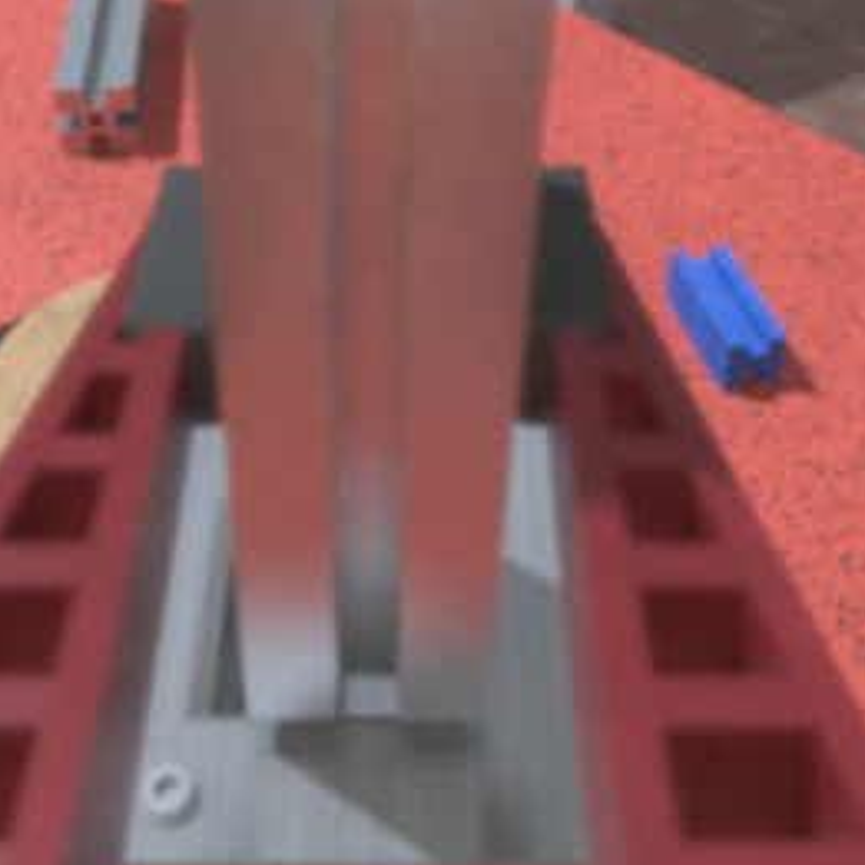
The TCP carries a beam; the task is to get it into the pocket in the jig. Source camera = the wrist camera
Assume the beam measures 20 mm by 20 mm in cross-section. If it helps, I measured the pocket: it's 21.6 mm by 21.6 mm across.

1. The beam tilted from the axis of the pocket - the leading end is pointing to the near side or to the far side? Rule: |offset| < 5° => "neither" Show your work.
If it were straight, the beam would be seen about 35° from end-on
It's seen about 32° from end-on
Its back end leans 35 - 32 = 3° to the near side, so its leading end points to the far side
Answer: neither
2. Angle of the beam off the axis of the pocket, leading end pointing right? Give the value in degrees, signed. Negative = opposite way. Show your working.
Leading end at (369, 610)
50 mm back along its center line: (373, 196)
If it were straight, that would be at (362, 170)
The difference has a component of 9.7 px right
At about 14.27 px/mm, that's 9.7 / 14.27 = 0.7 mm
Its back end leans asin(0.7 / 50) = 1° that way, so its leading end points left
Answer: -1
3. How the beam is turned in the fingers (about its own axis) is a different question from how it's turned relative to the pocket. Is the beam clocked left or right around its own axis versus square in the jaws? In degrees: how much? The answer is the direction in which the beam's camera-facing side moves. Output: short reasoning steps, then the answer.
Across its leading end, its midline runs from (258, 609) to (480, 612)
Square in the fingers, that would run from (258, 609) to (480, 612)
So it's rolled about 0°
Answer: 0°
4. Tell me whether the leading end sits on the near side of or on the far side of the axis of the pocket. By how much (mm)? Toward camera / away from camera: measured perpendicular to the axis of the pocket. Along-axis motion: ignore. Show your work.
Leading end at (369, 610), pocket at (337, 596)
Gap along the axis ≈ 3.6 mm
Pushed straight in, it lands at (370, 635)
Its miss has a component of 40.6 px to the near side
Scale that way ≈ 9.57 px/mm
Offset = 40.6 / 9.57 = 4.2 mm
Answer: near side, 4.2 mm
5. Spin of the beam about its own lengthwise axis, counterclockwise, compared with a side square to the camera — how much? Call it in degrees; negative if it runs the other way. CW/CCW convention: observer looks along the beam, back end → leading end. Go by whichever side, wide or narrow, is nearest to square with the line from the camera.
-1
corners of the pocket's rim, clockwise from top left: (235, 501), (449, 502), (455, 705), (208, 704)
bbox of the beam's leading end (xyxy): [247, 513, 485, 721]
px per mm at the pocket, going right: 10.7
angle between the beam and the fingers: 86°
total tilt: 3°
